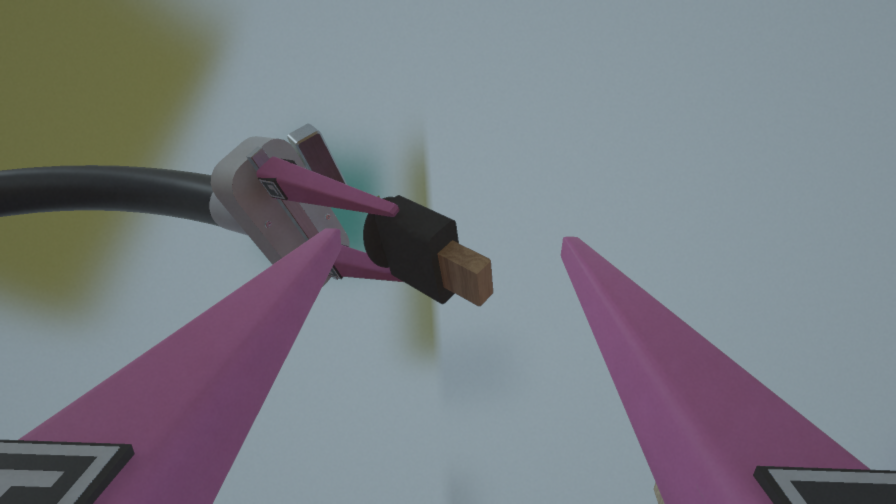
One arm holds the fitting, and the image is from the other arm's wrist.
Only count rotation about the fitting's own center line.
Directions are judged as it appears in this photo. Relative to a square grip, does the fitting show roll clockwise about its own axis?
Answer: Yes

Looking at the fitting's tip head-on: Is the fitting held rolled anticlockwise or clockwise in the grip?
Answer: Clockwise

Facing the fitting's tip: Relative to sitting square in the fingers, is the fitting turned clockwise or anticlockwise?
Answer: Clockwise

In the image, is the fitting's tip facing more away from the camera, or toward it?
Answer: Toward
